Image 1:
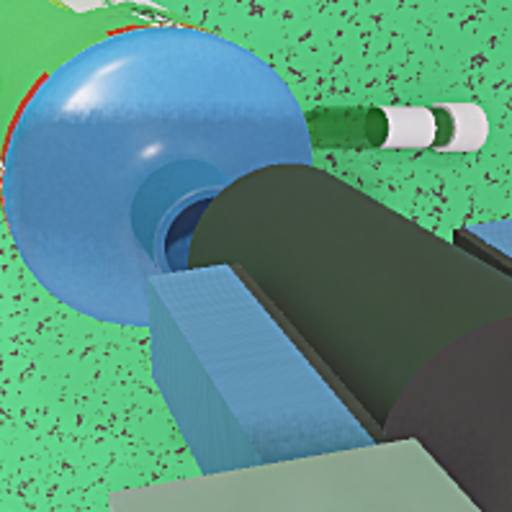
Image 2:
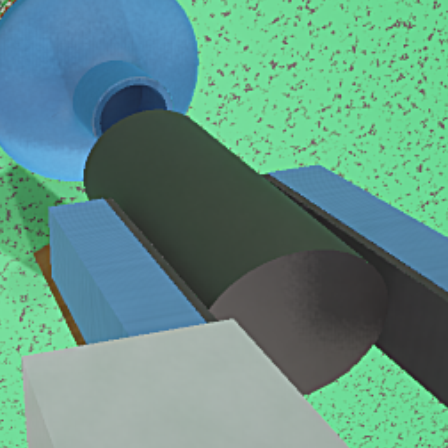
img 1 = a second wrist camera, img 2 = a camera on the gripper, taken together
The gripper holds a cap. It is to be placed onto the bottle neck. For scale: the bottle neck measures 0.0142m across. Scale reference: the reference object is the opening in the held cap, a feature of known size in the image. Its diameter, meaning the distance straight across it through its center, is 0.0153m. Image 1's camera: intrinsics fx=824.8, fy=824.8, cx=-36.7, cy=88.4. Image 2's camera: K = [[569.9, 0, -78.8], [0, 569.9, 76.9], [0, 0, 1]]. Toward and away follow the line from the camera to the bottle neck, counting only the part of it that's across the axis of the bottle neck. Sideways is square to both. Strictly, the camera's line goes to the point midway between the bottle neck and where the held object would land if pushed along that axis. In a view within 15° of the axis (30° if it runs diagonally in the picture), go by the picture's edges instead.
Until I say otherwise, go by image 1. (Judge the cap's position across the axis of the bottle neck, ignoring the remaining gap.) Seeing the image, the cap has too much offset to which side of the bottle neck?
The right

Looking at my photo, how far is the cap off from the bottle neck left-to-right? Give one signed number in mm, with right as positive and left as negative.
+4.5 mm

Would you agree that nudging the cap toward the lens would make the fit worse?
Yes

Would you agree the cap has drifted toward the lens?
Yes

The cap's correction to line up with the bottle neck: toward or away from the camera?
Away

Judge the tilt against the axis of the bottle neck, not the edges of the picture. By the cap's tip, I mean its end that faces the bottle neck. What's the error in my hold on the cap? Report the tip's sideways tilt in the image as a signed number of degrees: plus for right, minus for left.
-3°
